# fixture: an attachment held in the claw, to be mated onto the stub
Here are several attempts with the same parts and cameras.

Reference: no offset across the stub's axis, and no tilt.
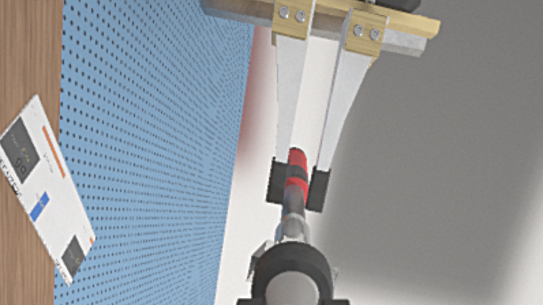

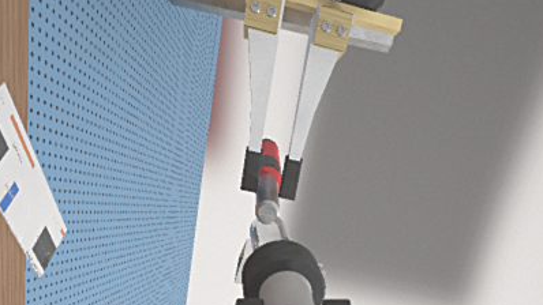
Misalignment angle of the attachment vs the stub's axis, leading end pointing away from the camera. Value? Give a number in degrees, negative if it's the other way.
-1.0

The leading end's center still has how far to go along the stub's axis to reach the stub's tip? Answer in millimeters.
28.0 mm

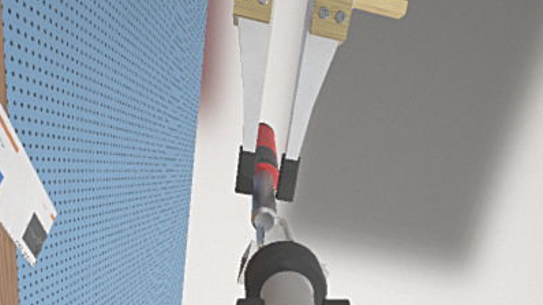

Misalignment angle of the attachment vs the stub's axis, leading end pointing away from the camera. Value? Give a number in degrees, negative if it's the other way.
4.7

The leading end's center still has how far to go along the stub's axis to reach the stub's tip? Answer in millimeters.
12.6 mm

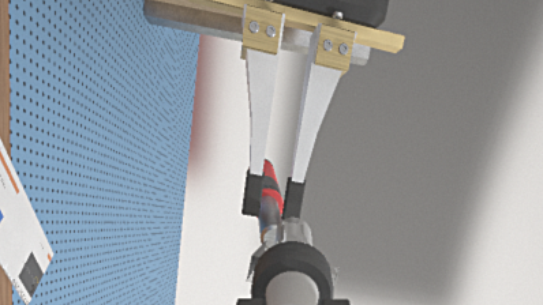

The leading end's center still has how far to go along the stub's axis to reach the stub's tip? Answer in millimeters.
10.0 mm

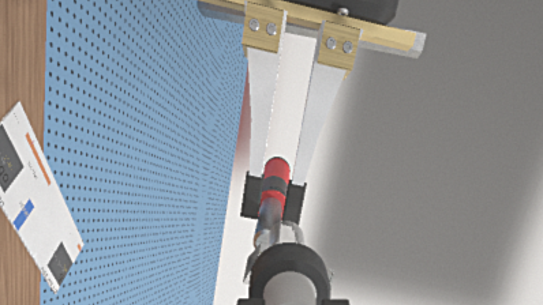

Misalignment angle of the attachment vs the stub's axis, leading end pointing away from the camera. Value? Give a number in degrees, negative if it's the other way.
1.6

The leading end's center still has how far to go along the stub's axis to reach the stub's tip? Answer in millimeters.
2.2 mm
